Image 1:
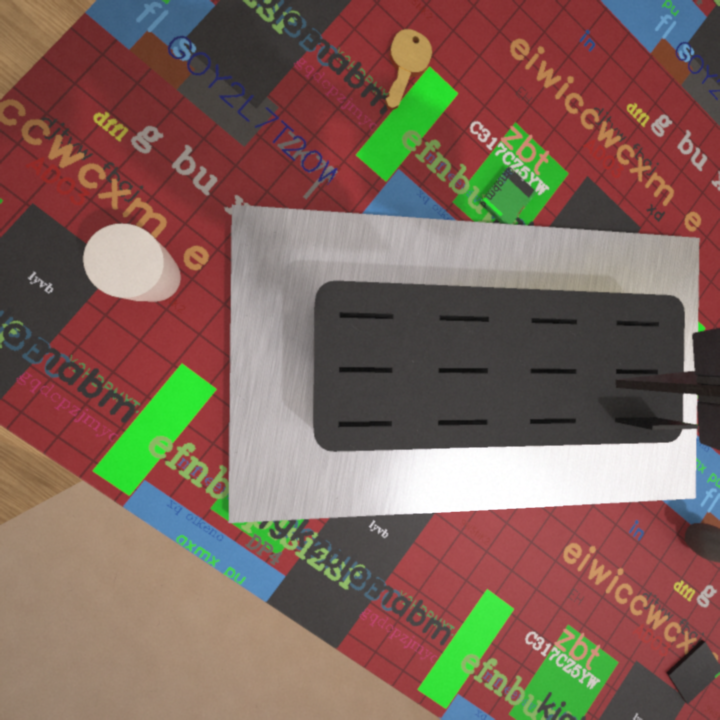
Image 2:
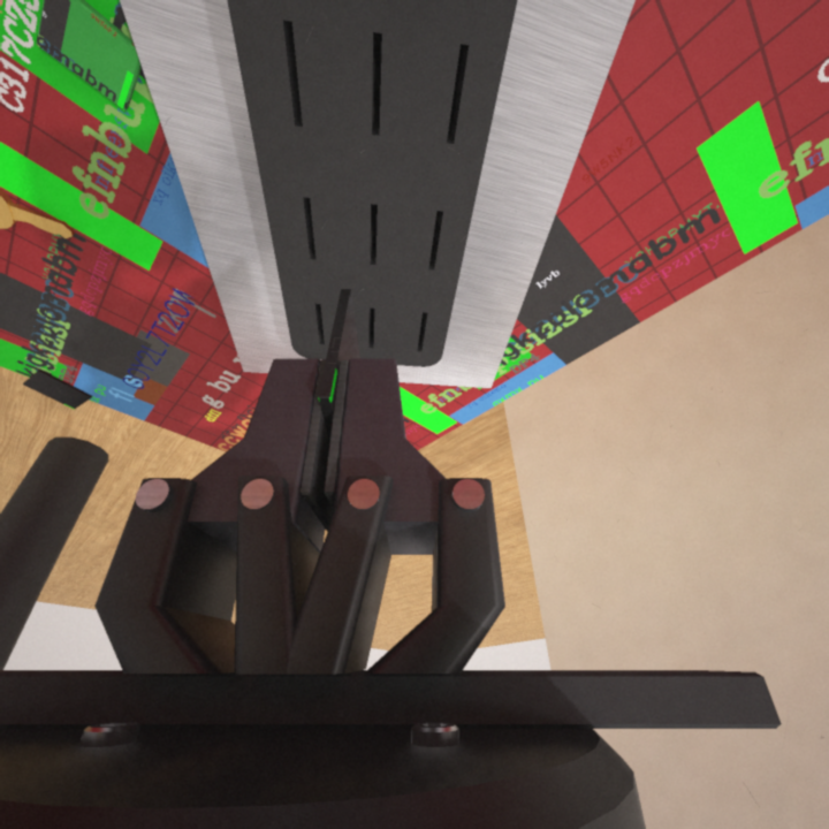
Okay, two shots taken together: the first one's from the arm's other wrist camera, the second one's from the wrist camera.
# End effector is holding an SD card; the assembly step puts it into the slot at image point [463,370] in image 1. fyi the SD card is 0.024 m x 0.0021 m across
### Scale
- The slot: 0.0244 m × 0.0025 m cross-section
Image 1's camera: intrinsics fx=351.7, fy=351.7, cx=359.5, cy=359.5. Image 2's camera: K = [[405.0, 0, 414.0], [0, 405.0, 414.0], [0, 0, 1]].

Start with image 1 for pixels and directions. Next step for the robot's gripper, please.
Swing the SD card's back end 2 degrees nearer to the camera, pivoting on its leading end. Roll it 6 degrees clockwise, as seen from its back end. Move the SD card 2 mm toward the bottom of the picture and 17 mm nearer to the camera. Then push it straight in.
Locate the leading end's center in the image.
(654, 379)
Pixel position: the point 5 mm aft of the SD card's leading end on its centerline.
(674, 380)
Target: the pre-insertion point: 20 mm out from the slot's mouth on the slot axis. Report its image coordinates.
(484, 372)
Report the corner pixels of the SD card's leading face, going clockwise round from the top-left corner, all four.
(614, 379), (691, 370), (691, 378), (615, 387)
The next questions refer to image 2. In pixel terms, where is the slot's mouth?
(373, 236)
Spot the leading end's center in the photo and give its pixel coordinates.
(352, 333)
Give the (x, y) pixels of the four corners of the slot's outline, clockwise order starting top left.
(370, 203), (377, 204), (376, 265), (369, 264)
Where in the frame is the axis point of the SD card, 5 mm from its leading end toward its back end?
(350, 346)
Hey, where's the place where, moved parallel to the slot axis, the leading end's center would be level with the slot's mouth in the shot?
(372, 190)
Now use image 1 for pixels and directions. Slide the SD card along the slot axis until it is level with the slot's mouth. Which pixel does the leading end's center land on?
(497, 369)
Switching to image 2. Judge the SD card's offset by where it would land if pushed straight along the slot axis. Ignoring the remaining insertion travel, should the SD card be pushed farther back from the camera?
Yes.
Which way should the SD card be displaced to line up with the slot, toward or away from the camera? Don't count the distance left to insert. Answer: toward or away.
away
